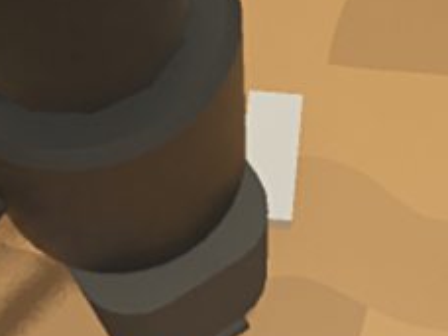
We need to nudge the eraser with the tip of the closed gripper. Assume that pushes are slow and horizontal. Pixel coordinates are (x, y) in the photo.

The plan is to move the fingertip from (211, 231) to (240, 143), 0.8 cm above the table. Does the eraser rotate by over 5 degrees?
No.
